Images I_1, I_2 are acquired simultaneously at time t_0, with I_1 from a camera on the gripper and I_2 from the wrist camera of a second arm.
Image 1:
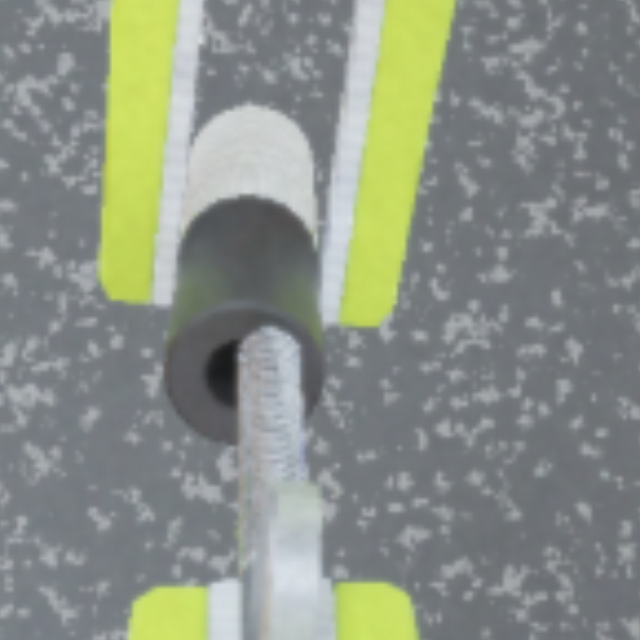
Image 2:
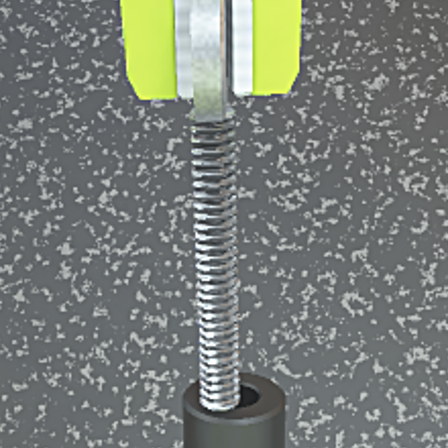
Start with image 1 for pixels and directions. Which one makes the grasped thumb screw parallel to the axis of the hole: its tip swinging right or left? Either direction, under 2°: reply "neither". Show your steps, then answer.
Tip at [268, 354]
30 mm back along its center line: [275, 599]
If it were straight, that would be at [266, 595]
The difference has a component of 8.5 px right
At about 19.56 px/mm, that's 8.5 / 19.56 = 0.4 mm
Its back end leans asin(0.4 / 30) = 1° that way, so its tip points left
So: neither

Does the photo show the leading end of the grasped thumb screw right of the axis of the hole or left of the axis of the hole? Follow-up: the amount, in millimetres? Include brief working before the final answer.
Tip at [268, 354], hole at [243, 377]
Gap along the axis ≈ 0.2 mm
Pushed straight in, it lands at [268, 353]
Its miss has a component of 24.1 px right
Scale that way ≈ 15.27 px/mm
Offset = 24.1 / 15.27 = 1.6 mm
So: 1.6 mm right

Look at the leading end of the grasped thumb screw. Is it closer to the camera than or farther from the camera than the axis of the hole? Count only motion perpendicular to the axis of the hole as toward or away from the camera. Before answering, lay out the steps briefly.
Image 1: tip at [268, 354], hole at [243, 377]
Image 2: tip at [220, 402], hole at [234, 394]
Let g be the gap along the axis, d the offset away from image 1's camera, and s the offset to the right in image 1
s ≈ 1.6 mm
In image 1 it looks -1.5 mm out along the axis: 0.42 g + 0.91 d - 0.01 s = -1.5
In image 2 it looks -0.8 mm out along the axis: 0.87 g + 0.49 d - 0.05 s = -0.8
Solving: g = 0.1 mm, d = -1.7 mm
So: closer

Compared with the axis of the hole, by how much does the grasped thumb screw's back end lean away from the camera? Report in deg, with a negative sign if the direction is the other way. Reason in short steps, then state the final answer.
If it were straight, the grasped thumb screw would be seen about 24° from end-on
It's seen about 25° from end-on
Its back end leans 25 - 24 = 1° farther from the camera, so its tip points closer to the camera
So: 1

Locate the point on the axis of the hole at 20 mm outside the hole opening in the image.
[238, 527]

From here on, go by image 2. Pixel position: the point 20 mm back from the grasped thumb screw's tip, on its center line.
[214, 205]

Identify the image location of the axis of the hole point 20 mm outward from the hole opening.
[234, 201]

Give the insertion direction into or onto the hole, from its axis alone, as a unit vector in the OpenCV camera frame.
[0.00, 0.87, 0.50]

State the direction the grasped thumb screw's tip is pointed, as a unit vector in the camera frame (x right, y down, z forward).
[0.02, 0.87, 0.49]

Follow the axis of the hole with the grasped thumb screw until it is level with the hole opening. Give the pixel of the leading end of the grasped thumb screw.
[220, 403]

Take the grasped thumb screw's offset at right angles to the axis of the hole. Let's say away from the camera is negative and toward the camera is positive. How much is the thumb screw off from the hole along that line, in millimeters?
+1.9 mm

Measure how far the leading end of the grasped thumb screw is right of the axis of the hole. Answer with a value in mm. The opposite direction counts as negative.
-1.4

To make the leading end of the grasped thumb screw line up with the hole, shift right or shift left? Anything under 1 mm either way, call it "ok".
right

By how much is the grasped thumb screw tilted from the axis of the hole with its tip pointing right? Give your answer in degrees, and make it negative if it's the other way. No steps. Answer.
1
